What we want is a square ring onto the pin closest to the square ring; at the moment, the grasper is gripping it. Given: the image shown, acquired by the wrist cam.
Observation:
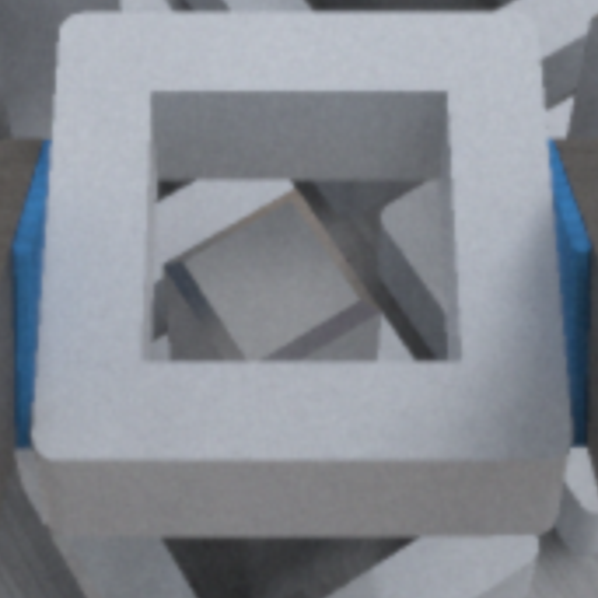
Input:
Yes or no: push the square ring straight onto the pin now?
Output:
No. Swing the square ring's tail end 5.3° to the near side, pivoting on its leading end. Twist it 32.1° counterclockwise, as seen from its tail end. Move the square ring 3 mm to the far side. Then guide it straight on.
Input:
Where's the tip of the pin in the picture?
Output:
(271, 281)
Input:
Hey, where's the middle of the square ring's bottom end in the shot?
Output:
(299, 306)
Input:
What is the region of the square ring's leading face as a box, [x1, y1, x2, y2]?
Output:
[43, 102, 558, 538]
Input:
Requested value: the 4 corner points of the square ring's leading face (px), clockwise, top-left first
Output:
(70, 102), (524, 102), (558, 538), (43, 538)
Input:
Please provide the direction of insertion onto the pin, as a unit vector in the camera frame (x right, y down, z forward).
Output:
[0.00, 0.59, 0.81]
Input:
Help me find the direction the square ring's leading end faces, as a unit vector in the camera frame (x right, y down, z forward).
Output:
[0.00, 0.66, 0.75]
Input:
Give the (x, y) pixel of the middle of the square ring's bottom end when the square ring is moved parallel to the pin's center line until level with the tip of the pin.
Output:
(298, 325)
